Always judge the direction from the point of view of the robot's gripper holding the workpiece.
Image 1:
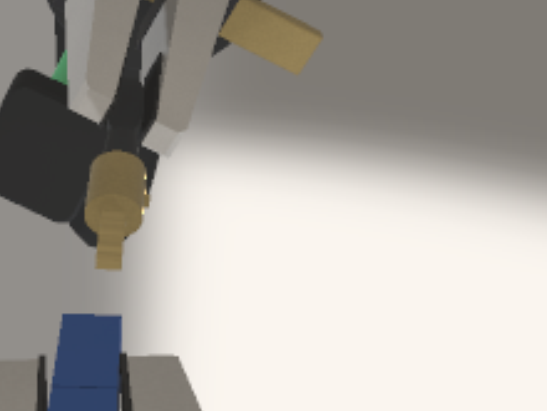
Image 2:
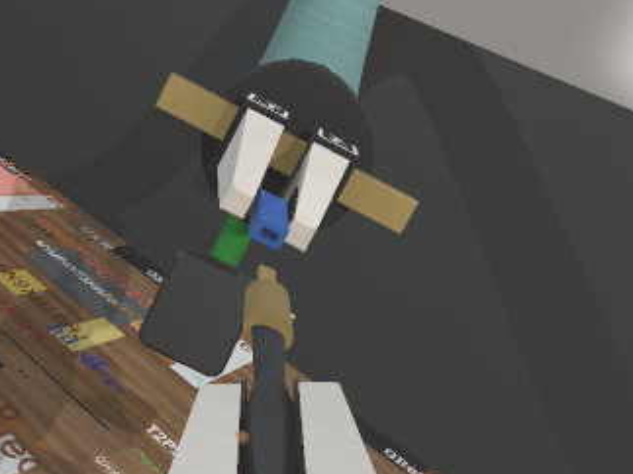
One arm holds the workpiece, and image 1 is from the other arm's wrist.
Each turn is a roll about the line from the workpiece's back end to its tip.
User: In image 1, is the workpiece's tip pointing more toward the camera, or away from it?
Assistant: toward

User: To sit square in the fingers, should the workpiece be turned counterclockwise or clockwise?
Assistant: counterclockwise
